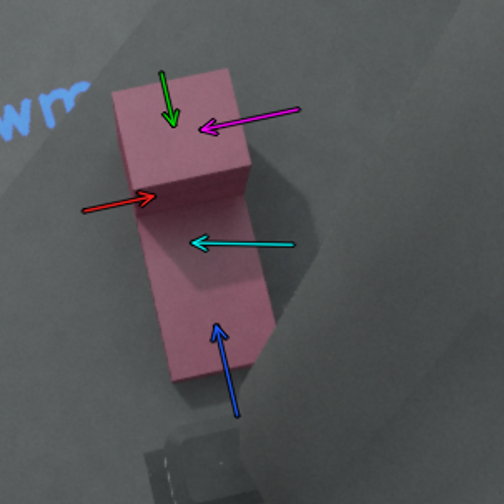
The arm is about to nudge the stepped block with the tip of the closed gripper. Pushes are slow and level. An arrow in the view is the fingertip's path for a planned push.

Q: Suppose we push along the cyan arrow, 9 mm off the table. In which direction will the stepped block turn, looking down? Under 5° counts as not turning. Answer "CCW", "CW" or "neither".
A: CW
